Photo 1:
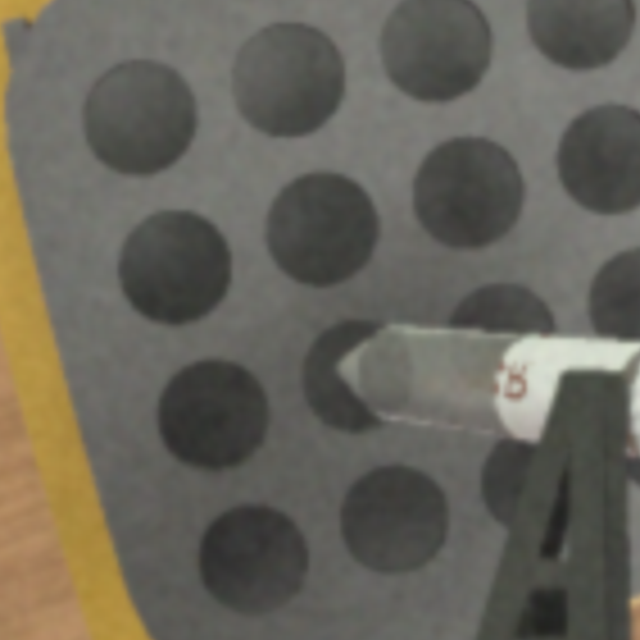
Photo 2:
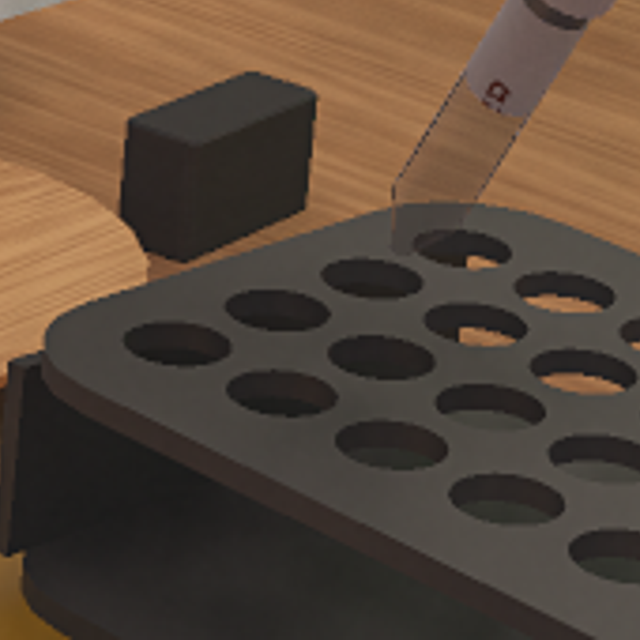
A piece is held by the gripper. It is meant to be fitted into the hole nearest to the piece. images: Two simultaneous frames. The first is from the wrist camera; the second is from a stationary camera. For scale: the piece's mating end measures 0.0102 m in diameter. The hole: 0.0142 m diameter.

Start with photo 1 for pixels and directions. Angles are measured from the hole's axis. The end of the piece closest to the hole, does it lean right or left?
It leans left.
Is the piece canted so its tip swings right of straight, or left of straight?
Left
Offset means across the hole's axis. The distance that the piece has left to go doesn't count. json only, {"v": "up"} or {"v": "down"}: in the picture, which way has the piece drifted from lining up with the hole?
{"v": "up"}
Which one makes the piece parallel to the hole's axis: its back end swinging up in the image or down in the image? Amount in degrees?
Down, 0.8°
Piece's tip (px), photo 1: (347, 368)
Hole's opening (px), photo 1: (357, 376)
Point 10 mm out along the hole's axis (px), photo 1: (364, 387)
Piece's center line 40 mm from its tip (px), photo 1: (586, 393)
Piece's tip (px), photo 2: (399, 248)
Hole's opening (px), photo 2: (381, 357)
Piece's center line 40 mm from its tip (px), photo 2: (526, 45)
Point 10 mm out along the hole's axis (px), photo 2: (389, 284)
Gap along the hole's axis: 14 mm
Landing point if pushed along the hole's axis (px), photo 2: (389, 347)
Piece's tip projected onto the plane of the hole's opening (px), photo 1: (340, 355)
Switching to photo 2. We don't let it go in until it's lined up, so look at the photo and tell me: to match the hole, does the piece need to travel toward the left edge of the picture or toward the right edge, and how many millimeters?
Toward the left edge, 1 mm
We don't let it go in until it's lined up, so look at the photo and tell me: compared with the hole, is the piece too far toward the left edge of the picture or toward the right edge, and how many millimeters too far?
Toward the right edge, 1 mm
